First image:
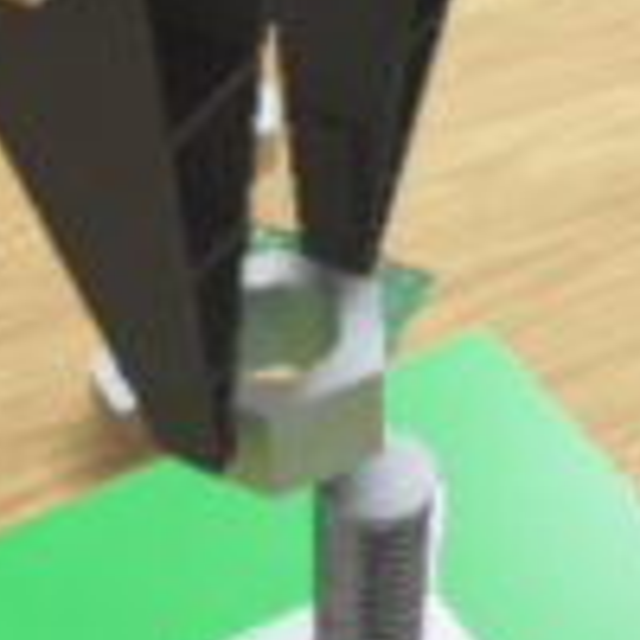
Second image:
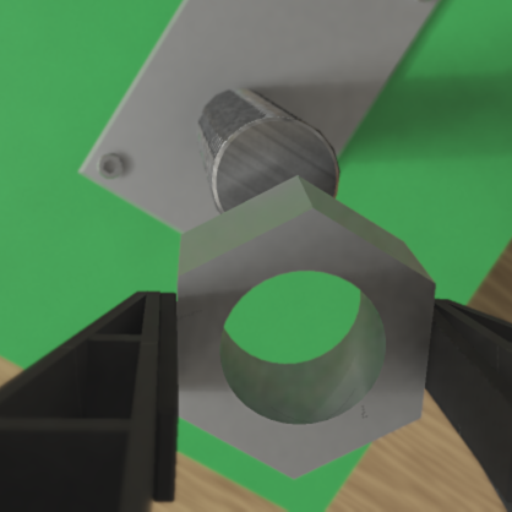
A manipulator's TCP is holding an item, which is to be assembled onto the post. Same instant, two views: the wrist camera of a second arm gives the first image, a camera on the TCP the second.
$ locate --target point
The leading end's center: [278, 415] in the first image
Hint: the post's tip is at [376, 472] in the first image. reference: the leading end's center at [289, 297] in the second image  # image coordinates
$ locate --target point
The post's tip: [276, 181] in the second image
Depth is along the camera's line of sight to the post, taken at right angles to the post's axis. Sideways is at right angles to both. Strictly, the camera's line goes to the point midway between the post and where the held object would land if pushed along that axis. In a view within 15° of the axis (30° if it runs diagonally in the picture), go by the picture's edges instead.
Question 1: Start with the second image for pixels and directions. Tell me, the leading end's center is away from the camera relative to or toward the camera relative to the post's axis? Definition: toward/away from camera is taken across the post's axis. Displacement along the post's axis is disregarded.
away

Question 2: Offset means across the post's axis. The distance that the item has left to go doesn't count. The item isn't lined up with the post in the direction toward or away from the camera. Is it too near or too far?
Too far

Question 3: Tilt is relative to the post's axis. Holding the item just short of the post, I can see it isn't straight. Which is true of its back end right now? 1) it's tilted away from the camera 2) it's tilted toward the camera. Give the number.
1

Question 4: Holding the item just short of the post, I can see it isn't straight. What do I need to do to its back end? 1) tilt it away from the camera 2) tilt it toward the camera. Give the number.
2

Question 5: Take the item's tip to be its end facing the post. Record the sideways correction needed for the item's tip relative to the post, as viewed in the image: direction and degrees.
Left, 4°
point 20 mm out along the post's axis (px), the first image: [380, 380]
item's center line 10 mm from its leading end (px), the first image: [274, 365]
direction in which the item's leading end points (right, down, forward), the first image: [0.07, 0.67, 0.74]
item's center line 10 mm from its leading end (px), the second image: [296, 326]
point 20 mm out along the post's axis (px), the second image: [297, 209]
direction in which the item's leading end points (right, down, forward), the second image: [-0.05, -0.24, 0.97]
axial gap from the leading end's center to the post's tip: 5.9 mm
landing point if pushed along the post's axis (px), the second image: [283, 285]
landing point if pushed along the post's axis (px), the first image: [278, 441]
